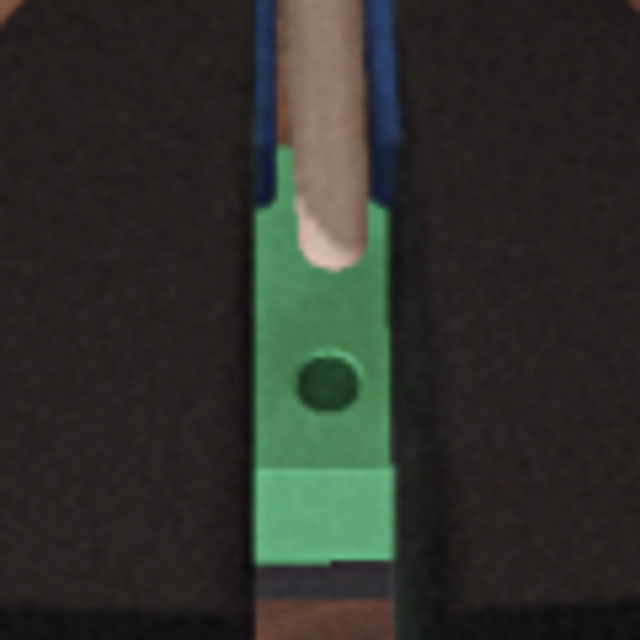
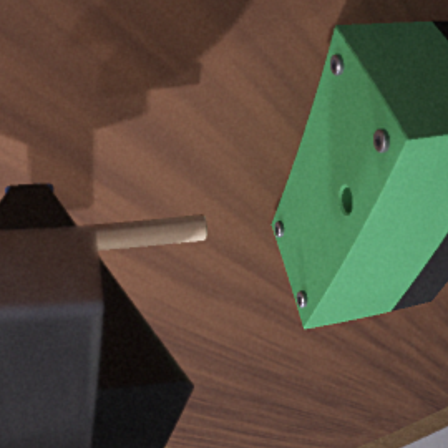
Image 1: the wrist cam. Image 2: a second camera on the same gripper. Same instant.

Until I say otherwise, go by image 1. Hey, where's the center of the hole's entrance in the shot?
(328, 381)

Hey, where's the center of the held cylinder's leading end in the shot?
(334, 240)

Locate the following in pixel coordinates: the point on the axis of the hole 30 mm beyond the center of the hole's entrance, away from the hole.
(340, 218)

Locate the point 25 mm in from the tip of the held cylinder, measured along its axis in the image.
(323, 42)

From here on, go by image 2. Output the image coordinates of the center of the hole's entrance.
(345, 200)

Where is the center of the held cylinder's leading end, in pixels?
(204, 226)

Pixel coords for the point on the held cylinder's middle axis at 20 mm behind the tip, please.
(97, 237)

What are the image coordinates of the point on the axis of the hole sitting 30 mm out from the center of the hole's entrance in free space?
(203, 217)

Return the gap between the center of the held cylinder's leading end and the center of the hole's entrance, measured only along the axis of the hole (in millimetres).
30.0 mm

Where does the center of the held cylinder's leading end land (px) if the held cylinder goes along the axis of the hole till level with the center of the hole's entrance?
(348, 208)

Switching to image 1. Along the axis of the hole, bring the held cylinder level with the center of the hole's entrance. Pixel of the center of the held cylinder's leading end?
(323, 400)

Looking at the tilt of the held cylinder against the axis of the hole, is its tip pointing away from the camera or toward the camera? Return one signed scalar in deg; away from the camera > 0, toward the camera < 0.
-1

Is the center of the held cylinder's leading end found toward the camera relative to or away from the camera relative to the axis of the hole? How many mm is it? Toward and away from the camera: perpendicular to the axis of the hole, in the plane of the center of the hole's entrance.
Toward, 1.8 mm

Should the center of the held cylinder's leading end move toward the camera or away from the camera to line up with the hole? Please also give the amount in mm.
Away, 1.8 mm
